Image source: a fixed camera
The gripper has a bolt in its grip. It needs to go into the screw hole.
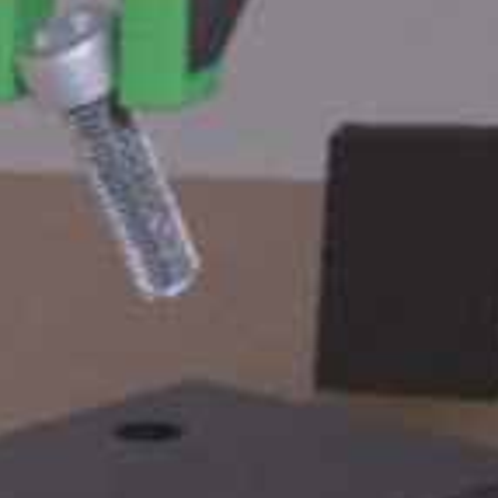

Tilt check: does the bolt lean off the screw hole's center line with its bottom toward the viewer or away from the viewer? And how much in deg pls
20.4 degrees away
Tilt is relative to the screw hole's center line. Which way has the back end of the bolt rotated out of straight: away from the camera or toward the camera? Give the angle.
Toward the camera, 20.4°
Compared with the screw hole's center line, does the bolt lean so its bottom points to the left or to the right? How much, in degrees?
20.6 degrees right
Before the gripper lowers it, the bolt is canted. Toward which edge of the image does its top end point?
Left
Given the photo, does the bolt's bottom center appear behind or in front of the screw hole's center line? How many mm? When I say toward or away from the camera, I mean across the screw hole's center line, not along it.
2 mm behind
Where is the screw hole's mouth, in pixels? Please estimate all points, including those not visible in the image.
(148,432)
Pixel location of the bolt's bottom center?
(167,278)
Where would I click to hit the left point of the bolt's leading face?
(136,288)
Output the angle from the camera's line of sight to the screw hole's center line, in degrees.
73.3
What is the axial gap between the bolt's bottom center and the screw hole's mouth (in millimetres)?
19
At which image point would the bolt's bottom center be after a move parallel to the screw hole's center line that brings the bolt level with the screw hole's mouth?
(162,427)
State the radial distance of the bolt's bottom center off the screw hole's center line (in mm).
2
